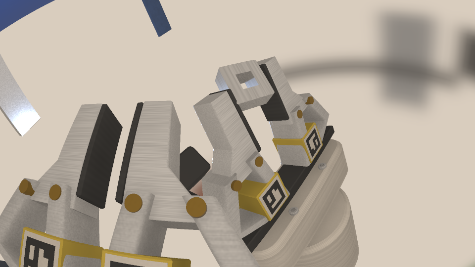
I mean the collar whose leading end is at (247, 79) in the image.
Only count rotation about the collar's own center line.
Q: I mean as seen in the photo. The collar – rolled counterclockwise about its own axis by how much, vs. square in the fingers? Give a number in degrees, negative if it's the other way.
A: -22.1
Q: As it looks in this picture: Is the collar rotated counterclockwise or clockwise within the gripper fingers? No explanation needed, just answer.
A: Clockwise
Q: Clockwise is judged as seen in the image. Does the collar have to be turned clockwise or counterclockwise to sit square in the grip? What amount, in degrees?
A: 22.1° counterclockwise
